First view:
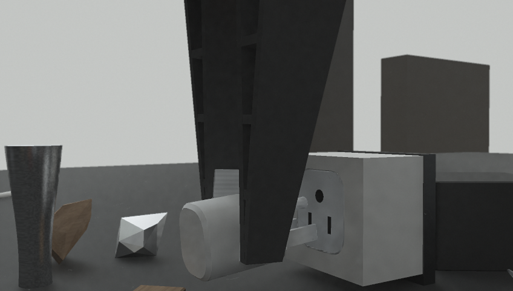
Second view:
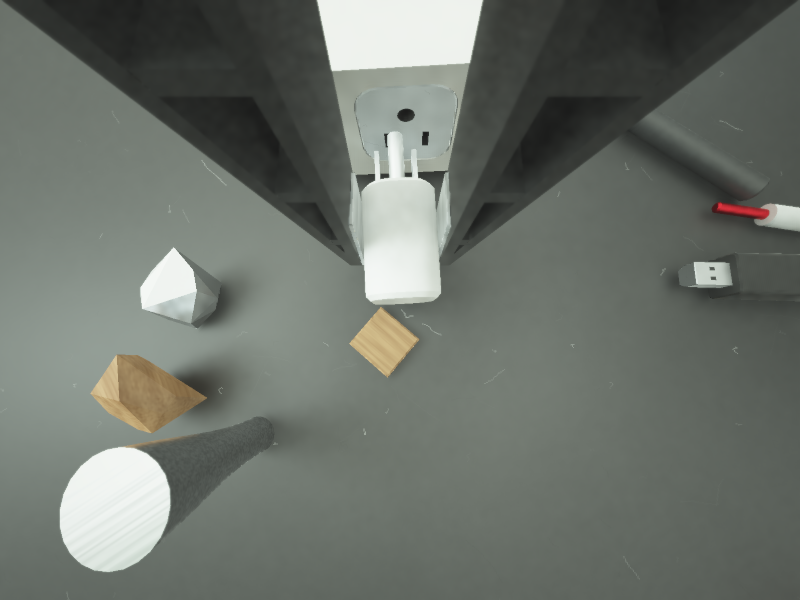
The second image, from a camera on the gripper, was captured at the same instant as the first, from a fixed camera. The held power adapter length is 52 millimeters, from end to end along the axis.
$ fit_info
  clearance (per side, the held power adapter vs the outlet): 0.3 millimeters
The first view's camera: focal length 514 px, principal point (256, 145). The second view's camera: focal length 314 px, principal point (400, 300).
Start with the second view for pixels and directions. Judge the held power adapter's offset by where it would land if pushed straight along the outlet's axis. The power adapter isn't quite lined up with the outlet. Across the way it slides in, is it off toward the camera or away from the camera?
away

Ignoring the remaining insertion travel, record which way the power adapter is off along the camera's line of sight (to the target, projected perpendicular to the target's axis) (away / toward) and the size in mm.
Away, 2.6 mm

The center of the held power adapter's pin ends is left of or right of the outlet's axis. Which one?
left

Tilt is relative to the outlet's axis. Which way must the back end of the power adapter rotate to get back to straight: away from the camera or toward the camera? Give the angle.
Toward the camera, 5°

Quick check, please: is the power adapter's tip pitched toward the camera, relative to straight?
Yes
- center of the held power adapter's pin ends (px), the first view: (305, 216)
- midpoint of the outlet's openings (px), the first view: (319, 210)
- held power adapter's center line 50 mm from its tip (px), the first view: (196, 241)
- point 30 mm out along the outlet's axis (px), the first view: (256, 216)
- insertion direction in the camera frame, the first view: [0.85, -0.01, 0.52]
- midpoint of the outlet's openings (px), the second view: (406, 129)
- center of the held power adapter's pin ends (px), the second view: (395, 145)
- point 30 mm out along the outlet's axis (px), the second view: (409, 215)
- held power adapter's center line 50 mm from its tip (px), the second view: (403, 295)
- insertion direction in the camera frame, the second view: [-0.03, -0.98, 0.17]
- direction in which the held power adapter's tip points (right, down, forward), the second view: [-0.05, -1.00, 0.08]
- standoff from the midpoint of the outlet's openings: 3.9 mm
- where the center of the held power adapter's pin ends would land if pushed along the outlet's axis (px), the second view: (394, 135)
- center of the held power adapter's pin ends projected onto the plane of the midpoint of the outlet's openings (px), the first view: (313, 215)

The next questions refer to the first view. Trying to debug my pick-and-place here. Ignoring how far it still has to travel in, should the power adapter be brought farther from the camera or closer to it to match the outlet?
Closer

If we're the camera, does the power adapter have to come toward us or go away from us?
toward us
